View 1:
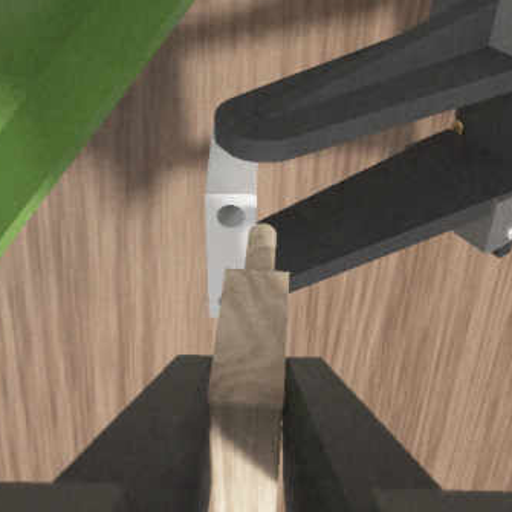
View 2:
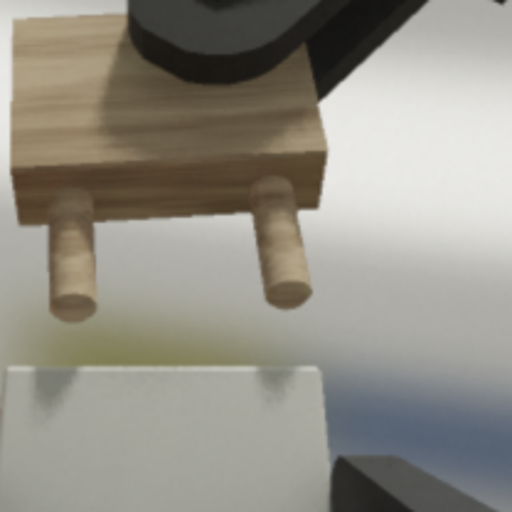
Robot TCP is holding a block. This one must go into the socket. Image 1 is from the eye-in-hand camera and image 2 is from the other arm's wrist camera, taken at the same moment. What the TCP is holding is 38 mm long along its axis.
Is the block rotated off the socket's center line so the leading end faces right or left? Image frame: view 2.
right
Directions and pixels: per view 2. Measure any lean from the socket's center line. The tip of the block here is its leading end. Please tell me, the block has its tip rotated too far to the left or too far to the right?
Too far to the right.
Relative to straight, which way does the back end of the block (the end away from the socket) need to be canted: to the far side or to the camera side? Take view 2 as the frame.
Camera side
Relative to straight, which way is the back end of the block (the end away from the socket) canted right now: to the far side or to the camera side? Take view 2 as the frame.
Far side
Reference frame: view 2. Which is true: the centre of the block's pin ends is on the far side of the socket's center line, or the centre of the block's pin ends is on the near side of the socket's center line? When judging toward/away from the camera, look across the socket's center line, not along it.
near side
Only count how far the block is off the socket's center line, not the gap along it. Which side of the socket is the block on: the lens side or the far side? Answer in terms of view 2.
the lens side
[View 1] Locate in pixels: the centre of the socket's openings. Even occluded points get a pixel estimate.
(231, 261)
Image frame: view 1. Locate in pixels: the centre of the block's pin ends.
(261, 275)
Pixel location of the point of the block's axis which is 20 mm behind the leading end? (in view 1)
(253, 366)
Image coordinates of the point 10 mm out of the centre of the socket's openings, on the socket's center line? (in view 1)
(229, 298)
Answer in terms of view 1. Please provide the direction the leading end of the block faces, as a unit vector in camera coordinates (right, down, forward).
[0.08, -0.66, 0.75]
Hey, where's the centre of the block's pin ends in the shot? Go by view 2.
(181, 306)
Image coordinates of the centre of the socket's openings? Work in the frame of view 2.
(162, 387)
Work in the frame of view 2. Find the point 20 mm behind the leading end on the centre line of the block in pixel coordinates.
(166, 154)
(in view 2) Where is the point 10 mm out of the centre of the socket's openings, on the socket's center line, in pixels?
(162, 300)
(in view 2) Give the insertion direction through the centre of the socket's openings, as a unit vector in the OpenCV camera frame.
[0.00, 0.82, -0.58]
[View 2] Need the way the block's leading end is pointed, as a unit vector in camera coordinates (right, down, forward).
[0.07, 0.78, -0.63]
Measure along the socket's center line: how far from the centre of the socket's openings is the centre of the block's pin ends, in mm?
5.9 mm
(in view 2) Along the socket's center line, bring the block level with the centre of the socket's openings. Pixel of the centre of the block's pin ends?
(182, 360)
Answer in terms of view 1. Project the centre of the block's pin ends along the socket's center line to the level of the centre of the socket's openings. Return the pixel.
(261, 254)
